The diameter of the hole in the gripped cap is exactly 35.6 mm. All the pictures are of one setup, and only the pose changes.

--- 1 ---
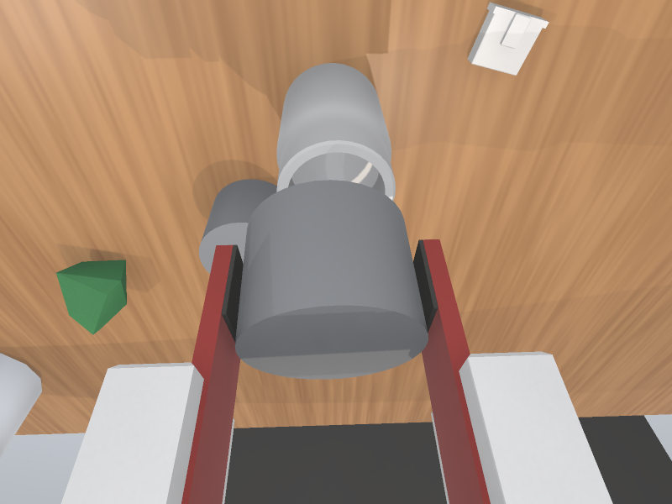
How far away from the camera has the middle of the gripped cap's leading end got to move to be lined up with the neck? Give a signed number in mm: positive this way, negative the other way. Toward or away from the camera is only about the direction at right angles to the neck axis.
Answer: 0.3

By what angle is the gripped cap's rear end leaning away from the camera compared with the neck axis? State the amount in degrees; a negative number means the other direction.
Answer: 11

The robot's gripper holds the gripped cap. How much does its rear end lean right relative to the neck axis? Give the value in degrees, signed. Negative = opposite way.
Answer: 1

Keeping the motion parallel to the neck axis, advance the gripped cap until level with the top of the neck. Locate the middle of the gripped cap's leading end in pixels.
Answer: (325, 195)

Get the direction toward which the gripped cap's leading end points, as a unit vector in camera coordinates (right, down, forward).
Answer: [-0.05, -0.81, 0.59]

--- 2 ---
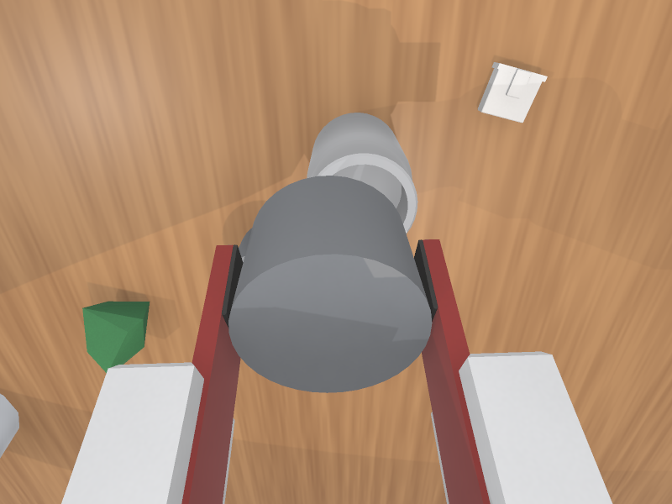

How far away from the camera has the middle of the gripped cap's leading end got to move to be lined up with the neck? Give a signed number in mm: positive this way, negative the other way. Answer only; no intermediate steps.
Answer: -0.2

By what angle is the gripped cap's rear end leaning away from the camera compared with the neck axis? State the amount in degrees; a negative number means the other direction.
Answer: 7

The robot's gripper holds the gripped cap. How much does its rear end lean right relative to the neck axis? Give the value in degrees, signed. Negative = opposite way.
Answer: 2

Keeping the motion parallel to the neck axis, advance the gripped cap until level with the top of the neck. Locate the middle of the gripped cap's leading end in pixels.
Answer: (330, 210)

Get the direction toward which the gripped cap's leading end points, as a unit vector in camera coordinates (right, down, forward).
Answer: [-0.03, -0.59, 0.81]

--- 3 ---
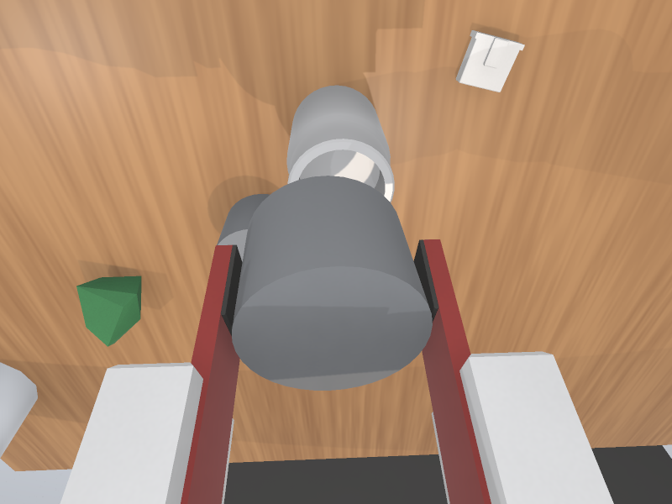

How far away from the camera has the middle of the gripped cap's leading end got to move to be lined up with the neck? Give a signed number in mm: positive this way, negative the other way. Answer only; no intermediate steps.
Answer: 0.8

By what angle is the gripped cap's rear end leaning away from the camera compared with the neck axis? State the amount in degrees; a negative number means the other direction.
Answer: 4

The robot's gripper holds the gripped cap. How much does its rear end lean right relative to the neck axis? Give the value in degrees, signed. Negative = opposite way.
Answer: 2

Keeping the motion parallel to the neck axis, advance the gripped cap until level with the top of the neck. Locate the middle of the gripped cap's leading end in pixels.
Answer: (324, 190)

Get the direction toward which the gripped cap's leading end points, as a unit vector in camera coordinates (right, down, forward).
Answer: [-0.07, -0.65, 0.76]
